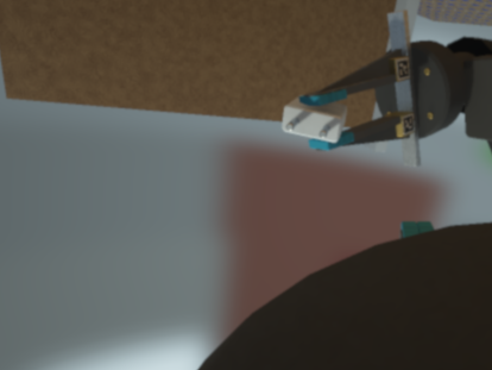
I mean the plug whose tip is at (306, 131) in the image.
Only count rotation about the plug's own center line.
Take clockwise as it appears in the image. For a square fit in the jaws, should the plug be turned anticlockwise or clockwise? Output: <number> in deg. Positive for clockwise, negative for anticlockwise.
-20
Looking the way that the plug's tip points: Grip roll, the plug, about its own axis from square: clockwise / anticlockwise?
anticlockwise
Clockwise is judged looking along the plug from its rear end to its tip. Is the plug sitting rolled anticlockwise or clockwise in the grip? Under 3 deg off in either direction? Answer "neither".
anticlockwise
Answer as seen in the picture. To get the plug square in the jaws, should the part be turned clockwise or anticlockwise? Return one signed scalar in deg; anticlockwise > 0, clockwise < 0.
20
